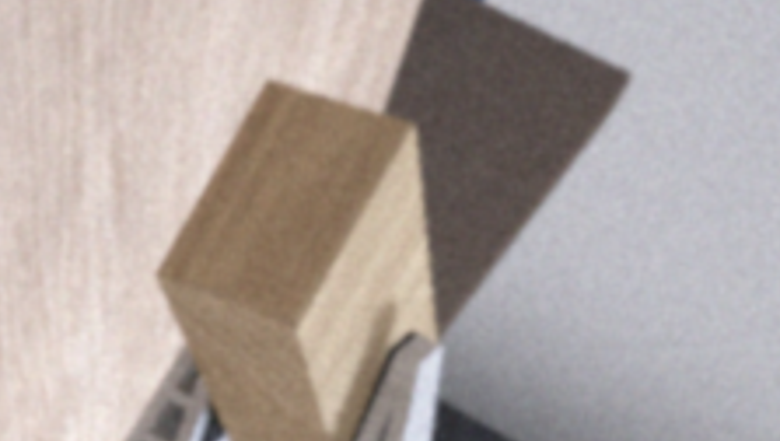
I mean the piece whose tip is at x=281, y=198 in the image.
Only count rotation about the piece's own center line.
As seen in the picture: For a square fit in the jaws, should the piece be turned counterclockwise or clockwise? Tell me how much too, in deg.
Clockwise, 7°
